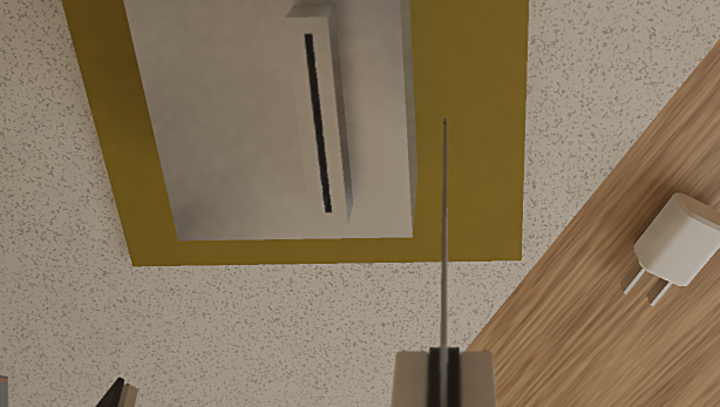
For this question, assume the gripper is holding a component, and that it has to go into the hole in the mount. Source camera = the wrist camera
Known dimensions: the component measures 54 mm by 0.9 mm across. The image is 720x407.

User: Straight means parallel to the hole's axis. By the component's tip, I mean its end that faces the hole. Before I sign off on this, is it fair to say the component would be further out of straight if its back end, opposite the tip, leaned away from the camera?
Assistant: No
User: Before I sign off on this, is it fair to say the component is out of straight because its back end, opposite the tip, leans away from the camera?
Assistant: No
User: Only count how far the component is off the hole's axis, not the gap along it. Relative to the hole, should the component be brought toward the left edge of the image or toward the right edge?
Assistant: It should be brought toward the left edge.
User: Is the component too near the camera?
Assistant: No
